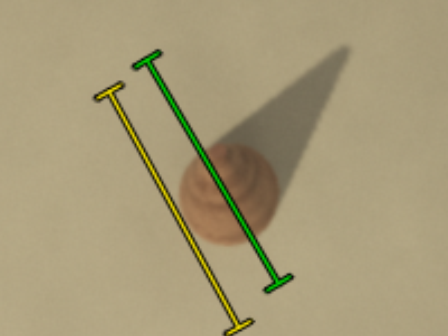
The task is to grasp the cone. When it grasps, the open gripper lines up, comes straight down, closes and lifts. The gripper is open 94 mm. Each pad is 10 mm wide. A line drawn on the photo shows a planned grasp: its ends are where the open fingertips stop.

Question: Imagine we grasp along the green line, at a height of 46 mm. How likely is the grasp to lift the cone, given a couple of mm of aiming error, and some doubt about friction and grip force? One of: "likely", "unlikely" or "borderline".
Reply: likely
